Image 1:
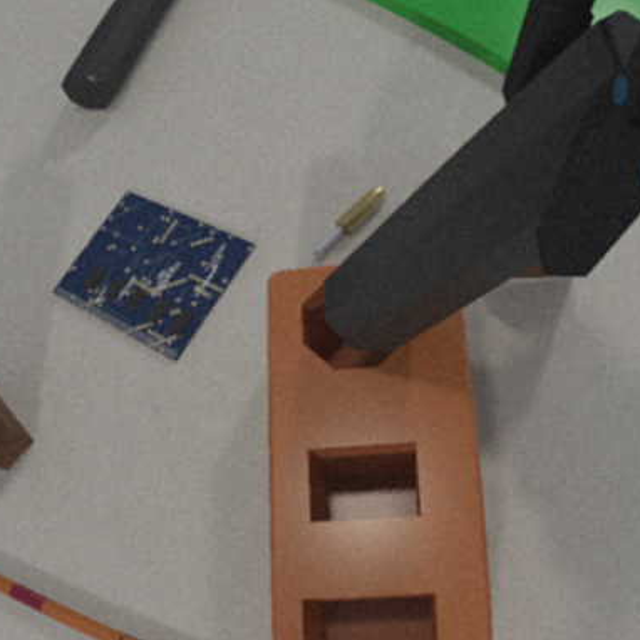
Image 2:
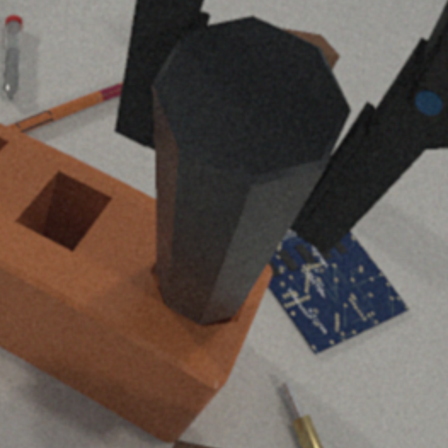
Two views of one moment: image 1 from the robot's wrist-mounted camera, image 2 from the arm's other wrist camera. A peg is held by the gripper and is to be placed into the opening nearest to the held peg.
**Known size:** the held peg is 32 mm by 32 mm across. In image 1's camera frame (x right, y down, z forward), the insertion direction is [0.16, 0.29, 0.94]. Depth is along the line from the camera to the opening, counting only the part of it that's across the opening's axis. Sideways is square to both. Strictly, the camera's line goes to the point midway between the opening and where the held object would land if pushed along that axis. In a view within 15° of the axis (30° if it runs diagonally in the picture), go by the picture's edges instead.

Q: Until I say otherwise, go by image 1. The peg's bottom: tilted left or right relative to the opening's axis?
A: Left

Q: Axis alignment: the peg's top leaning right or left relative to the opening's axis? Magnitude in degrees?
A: Right, 29°

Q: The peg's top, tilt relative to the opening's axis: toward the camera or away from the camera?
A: Toward

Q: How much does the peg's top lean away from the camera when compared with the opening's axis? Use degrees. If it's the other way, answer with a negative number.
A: -8
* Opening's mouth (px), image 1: (354, 319)
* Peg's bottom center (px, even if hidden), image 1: (366, 308)
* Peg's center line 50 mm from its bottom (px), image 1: (448, 243)
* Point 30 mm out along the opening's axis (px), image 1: (345, 277)
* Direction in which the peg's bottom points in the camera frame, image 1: [-0.36, 0.21, 0.91]
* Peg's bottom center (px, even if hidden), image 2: (203, 277)
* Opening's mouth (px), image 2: (200, 282)
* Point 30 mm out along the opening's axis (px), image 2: (231, 229)
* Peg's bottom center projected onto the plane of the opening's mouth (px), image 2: (195, 291)
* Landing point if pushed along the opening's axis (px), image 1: (368, 318)

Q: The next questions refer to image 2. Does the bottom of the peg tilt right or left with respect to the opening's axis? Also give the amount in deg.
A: Right, 4°

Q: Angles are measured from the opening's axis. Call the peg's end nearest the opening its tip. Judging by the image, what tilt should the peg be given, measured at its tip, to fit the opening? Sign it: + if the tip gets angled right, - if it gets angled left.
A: -4°

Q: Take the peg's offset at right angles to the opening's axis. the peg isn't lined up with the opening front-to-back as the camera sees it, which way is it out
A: forward, toward the camera
